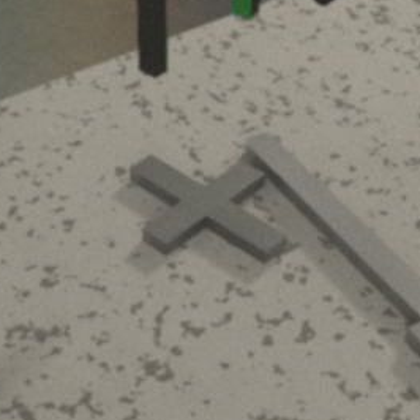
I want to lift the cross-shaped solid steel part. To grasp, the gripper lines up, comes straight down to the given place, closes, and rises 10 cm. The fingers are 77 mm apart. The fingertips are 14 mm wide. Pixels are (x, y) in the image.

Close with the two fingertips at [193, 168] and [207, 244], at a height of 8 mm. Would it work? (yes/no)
yes
